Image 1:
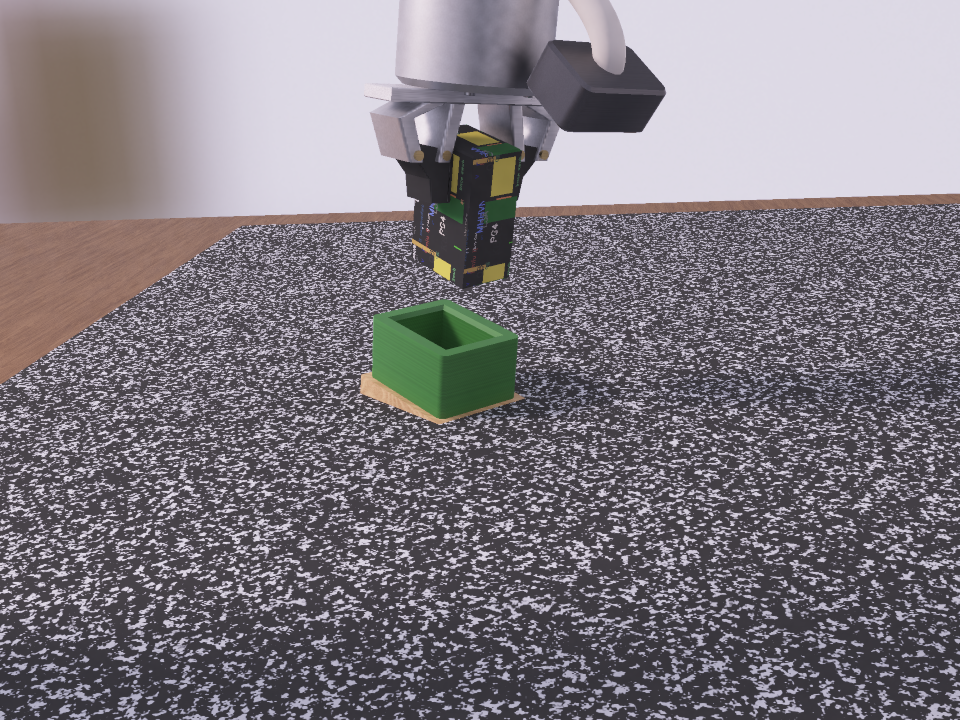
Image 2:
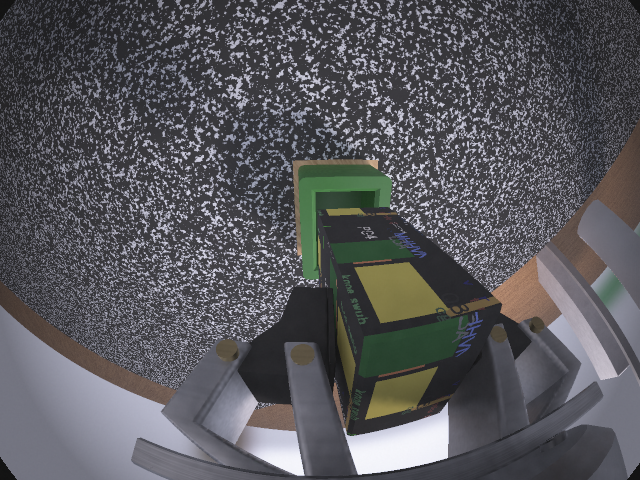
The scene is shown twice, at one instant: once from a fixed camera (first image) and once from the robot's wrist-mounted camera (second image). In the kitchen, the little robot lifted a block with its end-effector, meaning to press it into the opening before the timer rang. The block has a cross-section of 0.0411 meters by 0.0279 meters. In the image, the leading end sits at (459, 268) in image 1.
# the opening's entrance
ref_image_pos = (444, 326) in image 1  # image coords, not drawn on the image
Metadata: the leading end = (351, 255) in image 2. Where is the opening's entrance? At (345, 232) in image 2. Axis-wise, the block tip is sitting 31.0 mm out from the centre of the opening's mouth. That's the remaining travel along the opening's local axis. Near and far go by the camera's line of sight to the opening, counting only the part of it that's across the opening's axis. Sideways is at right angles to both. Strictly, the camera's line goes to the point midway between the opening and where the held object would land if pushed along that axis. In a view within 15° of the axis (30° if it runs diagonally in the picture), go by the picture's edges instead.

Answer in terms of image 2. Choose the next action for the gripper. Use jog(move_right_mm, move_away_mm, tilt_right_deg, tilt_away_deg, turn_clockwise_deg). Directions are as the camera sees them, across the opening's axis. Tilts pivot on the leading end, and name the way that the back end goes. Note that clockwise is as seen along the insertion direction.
jog(1.3, 5.7, -3, 4, 0)
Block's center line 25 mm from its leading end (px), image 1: (463, 219)
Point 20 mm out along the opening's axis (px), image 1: (446, 287)
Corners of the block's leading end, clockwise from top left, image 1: (413, 258), (456, 249), (505, 278), (462, 288)
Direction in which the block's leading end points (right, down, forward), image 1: [-0.09, 0.88, 0.46]
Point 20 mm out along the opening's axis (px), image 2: (353, 251)
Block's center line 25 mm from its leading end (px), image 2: (369, 290)
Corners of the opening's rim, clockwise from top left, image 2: (315, 193), (376, 192), (369, 264), (316, 267)
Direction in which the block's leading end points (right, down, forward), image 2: [-0.12, -0.40, 0.91]
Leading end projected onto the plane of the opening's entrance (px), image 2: (339, 224)
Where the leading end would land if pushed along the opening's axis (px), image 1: (456, 327)

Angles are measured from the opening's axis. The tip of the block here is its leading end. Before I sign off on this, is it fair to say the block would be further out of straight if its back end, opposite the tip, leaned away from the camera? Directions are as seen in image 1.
No
